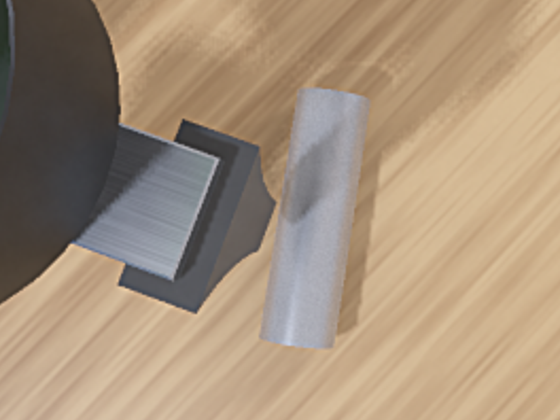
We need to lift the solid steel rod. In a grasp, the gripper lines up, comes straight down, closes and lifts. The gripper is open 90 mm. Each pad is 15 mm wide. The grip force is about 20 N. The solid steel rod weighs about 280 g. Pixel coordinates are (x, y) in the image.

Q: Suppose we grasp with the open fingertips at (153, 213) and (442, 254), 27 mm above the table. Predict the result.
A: The fingers miss it, and close on air.
